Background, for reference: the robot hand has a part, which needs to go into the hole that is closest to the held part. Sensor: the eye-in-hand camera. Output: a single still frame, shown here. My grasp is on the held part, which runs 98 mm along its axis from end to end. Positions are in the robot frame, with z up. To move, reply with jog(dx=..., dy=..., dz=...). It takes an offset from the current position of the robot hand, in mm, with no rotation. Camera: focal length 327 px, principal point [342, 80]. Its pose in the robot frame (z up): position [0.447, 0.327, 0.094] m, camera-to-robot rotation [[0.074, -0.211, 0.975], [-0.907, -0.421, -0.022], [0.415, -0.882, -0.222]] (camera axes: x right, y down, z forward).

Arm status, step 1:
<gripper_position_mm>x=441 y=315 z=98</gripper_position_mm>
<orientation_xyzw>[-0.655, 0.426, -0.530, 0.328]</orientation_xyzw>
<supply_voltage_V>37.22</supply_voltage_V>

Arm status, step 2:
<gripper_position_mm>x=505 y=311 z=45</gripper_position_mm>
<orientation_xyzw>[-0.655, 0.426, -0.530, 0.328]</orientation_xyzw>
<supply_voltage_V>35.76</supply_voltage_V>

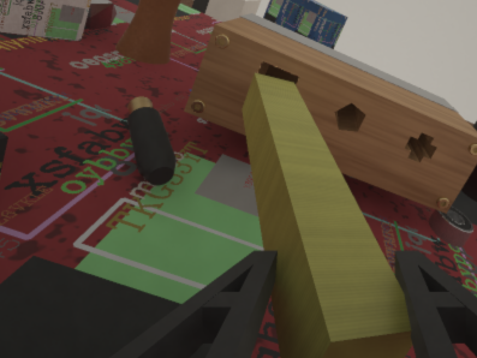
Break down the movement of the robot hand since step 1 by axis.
x=64 y=-4 z=-53
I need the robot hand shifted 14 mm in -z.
jog(dx=0, dy=0, dz=-14)
